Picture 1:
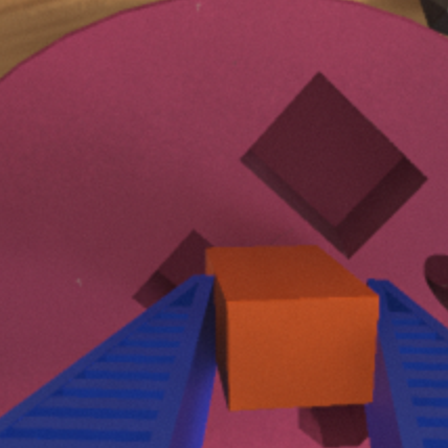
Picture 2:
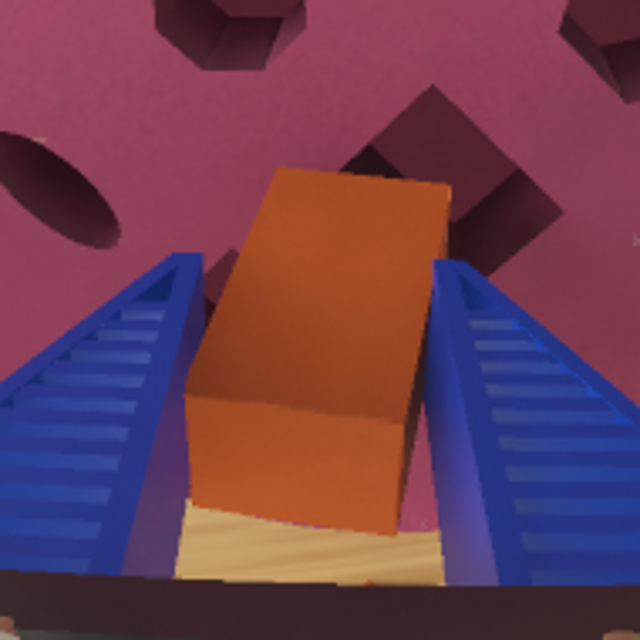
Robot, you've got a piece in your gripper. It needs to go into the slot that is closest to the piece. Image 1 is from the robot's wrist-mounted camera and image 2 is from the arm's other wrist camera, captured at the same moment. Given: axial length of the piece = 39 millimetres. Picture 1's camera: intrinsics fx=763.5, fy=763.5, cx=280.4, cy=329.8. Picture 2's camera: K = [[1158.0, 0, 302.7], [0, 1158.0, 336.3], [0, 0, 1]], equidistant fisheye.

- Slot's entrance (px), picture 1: (209, 302)
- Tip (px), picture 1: (262, 287)
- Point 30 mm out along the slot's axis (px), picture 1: (201, 376)
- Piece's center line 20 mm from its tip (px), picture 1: (279, 316)
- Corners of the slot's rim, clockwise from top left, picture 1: (193, 228), (286, 307), (224, 370), (131, 297)
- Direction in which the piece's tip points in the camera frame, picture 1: [-0.16, -0.27, 0.95]
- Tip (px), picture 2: (362, 229)
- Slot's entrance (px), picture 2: (446, 197)
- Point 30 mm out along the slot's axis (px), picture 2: (452, 333)
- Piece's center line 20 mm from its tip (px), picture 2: (331, 335)
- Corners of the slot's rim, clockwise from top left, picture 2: (326, 182), (432, 83), (565, 212), (458, 301)
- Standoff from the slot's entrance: 2.1 mm
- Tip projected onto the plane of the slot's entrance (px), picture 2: (363, 221)
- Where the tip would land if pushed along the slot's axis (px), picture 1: (261, 283)
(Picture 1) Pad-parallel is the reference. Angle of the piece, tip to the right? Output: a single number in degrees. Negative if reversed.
-10
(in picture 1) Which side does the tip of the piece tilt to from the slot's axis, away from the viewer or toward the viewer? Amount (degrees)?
7° away
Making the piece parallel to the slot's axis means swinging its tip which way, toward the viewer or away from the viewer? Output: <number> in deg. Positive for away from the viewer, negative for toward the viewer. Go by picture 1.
-7
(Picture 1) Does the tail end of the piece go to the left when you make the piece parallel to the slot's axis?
Yes
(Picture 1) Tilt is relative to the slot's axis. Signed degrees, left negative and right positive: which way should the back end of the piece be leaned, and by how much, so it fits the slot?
-6°
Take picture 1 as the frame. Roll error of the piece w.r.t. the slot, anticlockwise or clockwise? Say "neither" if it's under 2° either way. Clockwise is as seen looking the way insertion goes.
Anticlockwise
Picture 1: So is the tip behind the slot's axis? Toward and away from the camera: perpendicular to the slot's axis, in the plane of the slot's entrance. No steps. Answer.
No
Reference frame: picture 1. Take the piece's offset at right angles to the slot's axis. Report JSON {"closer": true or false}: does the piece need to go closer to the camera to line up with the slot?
{"closer": false}
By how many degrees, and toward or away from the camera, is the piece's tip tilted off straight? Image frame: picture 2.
7 degrees, toward the camera.
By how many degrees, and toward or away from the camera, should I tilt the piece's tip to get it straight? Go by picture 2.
7 degrees, away from the camera.
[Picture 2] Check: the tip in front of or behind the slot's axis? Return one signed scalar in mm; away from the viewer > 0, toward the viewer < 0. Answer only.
3.5
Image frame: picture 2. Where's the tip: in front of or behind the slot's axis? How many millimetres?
3.5 mm behind
